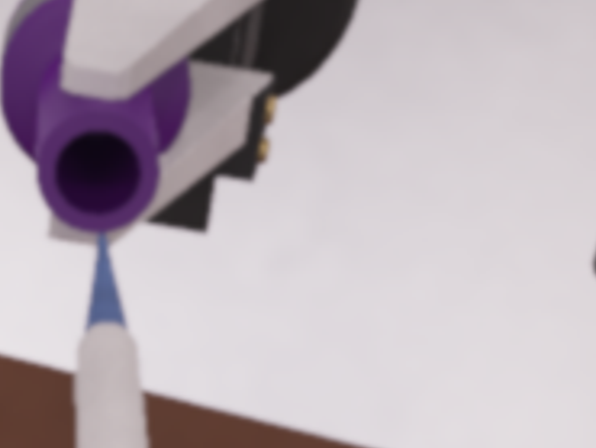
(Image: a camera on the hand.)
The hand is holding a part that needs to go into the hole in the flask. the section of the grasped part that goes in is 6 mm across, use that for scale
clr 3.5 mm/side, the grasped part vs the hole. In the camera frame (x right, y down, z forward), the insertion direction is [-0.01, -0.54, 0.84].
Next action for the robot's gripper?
It's lined up and straight, so push it straight in.
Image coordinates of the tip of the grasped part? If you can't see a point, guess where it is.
[102, 237]
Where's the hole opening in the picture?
[97, 173]
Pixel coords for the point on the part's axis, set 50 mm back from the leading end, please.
[109, 398]
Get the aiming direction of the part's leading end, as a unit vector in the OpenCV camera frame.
[-0.01, -0.54, 0.84]
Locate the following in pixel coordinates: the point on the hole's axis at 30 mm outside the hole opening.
[100, 245]
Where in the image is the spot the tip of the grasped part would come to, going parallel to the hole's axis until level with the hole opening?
[99, 162]
